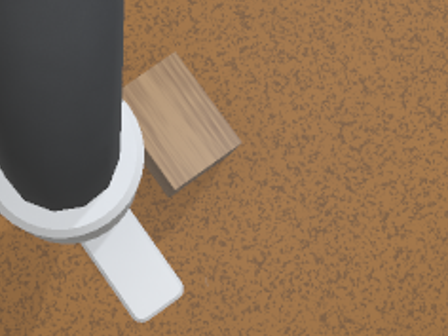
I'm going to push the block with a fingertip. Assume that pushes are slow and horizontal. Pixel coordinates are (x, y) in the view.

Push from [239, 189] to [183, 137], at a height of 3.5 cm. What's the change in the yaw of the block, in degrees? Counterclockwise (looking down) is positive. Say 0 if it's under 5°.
0
